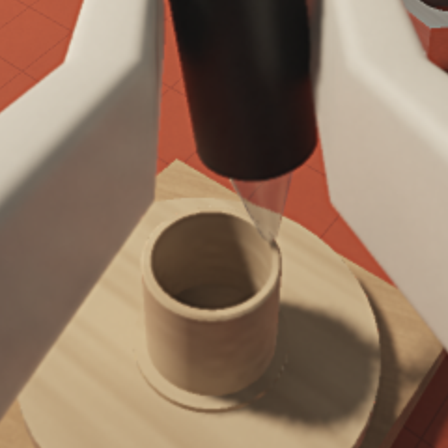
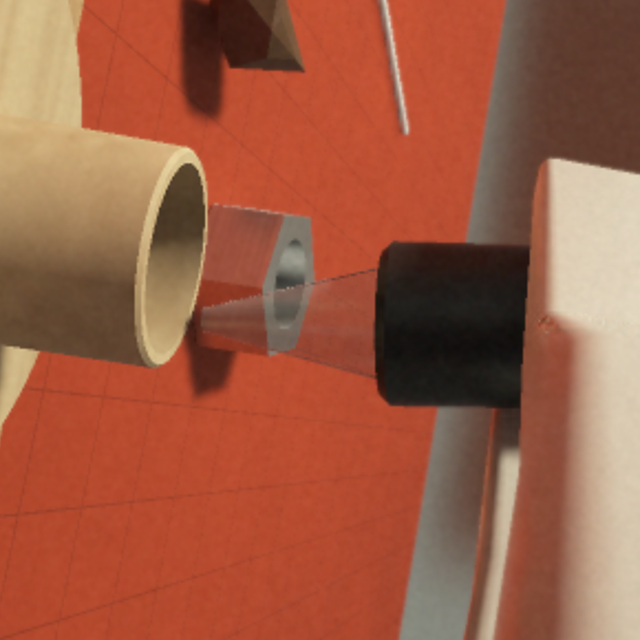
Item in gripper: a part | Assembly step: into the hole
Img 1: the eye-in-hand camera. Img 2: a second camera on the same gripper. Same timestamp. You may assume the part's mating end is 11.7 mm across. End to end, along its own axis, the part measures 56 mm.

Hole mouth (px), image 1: [211, 258]
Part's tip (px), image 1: [269, 235]
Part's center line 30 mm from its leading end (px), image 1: [247, 70]
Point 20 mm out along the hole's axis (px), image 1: [212, 158]
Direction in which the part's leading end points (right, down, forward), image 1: [0.13, 0.84, 0.52]
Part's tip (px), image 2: [204, 319]
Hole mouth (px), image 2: [177, 259]
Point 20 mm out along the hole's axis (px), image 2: [394, 295]
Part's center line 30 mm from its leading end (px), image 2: [505, 326]
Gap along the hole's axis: 0.15 cm
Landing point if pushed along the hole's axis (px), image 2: [188, 317]
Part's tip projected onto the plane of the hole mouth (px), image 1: [269, 242]
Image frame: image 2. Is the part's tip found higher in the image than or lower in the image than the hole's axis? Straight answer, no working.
Lower
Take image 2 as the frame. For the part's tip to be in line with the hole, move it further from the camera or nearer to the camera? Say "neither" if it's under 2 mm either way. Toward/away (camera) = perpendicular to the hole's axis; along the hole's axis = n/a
Nearer
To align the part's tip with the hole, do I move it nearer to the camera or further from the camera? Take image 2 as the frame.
Nearer
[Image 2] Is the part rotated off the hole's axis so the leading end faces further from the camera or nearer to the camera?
Further
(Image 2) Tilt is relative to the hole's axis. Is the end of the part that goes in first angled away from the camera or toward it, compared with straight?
away
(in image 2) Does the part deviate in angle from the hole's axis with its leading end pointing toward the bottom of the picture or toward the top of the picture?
Down
